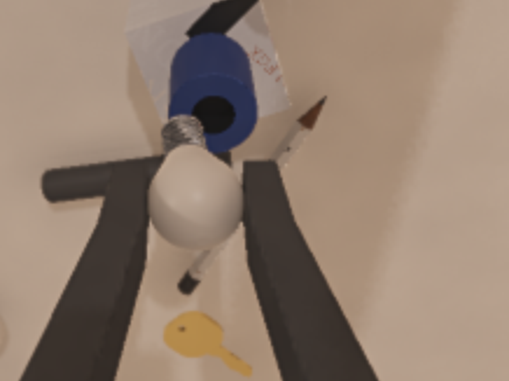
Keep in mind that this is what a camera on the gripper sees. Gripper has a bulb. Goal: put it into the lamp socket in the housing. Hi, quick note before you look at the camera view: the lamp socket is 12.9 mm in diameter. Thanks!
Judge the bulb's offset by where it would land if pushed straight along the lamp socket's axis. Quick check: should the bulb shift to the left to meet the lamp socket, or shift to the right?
It should shift to the right.
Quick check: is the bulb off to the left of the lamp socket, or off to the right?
It's off to the left.
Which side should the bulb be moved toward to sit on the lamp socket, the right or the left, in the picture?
right
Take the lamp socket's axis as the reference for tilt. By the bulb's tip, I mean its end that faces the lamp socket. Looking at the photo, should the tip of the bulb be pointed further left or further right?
It should be pointed further right.
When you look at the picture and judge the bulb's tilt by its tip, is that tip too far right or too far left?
The tip is too far left.
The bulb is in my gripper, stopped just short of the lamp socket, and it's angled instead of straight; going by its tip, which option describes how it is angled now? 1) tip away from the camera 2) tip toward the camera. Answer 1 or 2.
2
